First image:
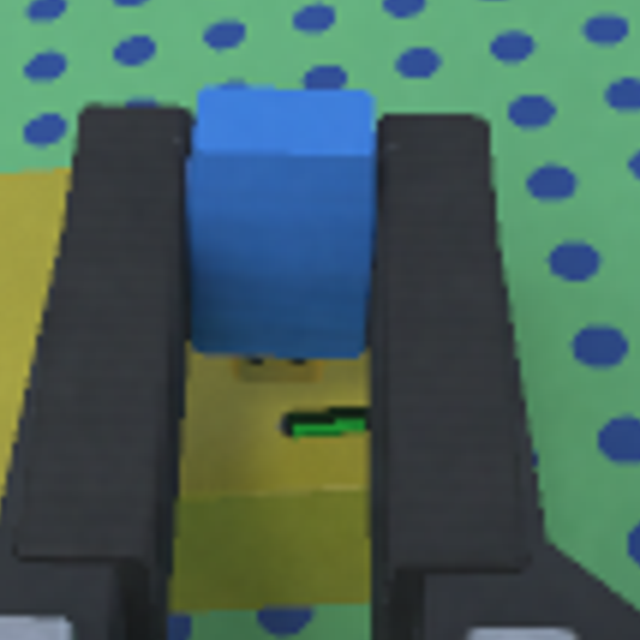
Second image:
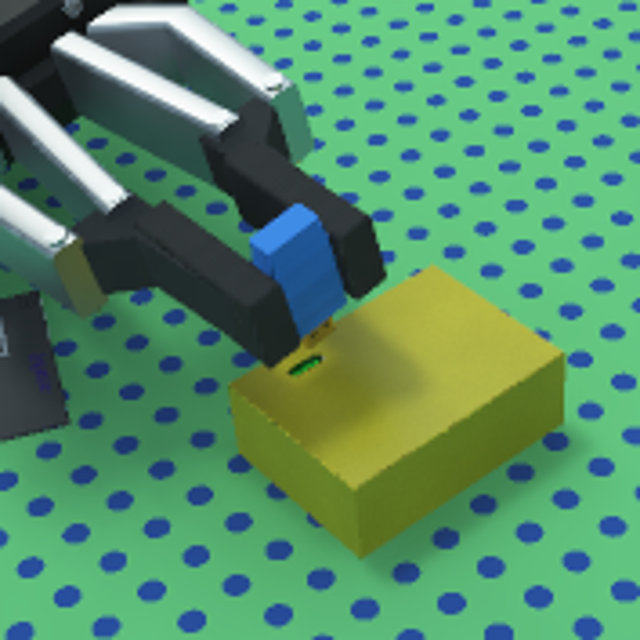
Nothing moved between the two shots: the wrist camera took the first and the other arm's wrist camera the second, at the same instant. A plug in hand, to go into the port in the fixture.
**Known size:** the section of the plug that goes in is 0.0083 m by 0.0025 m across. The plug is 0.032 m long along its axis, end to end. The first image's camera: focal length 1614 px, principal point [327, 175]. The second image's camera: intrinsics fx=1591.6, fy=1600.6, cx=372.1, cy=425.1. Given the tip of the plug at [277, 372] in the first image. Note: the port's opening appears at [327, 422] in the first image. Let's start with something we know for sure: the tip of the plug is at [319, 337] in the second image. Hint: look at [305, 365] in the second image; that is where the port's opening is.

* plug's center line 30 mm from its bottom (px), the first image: [284, 136]
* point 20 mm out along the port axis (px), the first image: [294, 283]
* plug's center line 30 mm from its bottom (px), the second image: [285, 234]
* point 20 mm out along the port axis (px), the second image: [296, 291]
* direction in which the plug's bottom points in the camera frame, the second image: [0.20, 0.63, 0.75]
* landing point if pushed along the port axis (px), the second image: [322, 360]
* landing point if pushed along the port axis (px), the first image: [288, 413]
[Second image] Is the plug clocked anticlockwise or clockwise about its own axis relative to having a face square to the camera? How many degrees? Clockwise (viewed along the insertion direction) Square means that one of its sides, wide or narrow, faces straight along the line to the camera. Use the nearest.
Hard to tell from this view: somewhere between 11° anticlockwise and 44° anticlockwise. A closer look or another angle would help.
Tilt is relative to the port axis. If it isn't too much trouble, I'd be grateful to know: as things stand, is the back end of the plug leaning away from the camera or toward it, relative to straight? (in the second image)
Toward
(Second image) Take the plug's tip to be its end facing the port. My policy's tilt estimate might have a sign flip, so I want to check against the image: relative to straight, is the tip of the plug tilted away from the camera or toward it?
The tip is tilted away from the camera.
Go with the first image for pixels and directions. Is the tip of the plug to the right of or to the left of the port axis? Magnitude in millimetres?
left, 3 mm
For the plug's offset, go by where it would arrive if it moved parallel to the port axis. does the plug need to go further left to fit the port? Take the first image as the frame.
no
